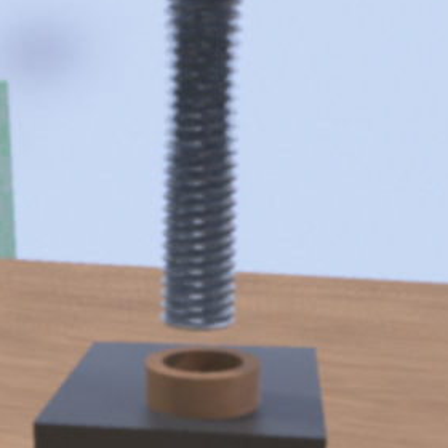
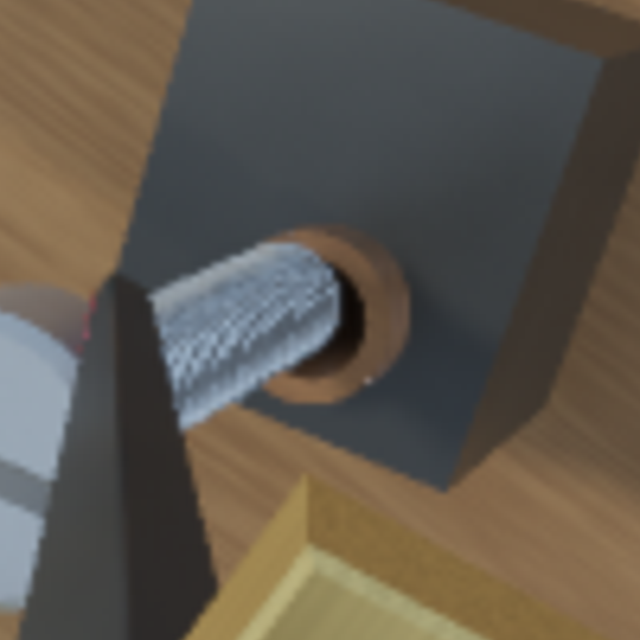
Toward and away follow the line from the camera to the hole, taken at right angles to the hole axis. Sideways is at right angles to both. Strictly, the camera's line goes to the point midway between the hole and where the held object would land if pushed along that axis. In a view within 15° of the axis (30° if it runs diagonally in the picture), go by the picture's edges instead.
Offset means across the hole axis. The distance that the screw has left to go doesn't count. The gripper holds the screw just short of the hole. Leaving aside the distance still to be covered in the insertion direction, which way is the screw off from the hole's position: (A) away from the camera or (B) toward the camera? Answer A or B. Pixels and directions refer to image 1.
A
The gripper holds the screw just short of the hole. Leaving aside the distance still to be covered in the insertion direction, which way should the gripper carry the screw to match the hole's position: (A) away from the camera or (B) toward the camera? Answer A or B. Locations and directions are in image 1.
B
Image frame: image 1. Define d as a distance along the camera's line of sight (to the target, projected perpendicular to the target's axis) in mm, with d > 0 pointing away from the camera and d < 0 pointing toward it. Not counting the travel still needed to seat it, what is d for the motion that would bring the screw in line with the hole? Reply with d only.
-3.7
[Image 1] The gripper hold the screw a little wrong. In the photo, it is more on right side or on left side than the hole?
Left side
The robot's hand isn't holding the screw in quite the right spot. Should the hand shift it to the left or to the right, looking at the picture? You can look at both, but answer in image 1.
It should shift it to the right.
